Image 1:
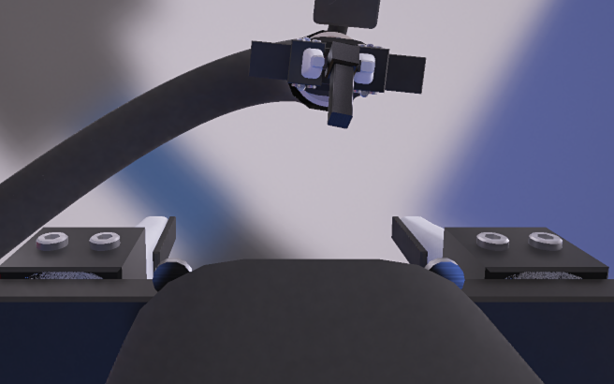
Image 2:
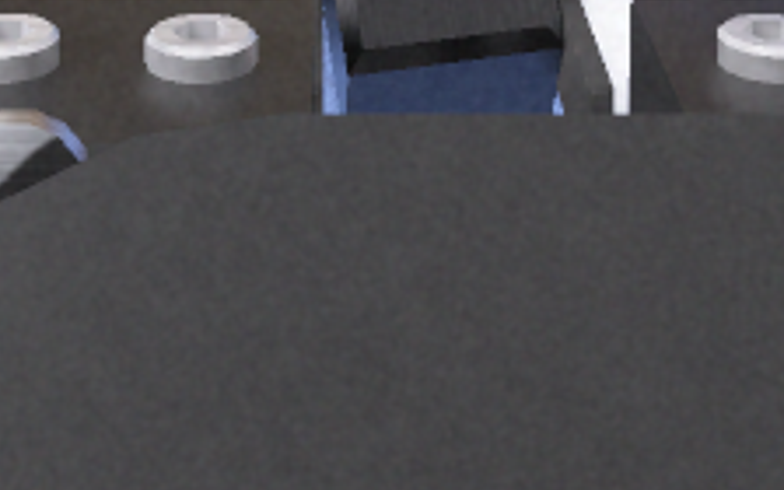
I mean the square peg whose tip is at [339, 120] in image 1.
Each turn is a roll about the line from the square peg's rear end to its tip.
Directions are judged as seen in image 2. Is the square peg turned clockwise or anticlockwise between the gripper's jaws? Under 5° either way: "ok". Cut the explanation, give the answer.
anticlockwise

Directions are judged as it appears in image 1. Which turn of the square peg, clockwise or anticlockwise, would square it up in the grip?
anticlockwise

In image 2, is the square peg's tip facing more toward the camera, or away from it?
away

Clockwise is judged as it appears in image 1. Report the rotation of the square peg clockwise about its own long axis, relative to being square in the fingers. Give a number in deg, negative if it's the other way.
8
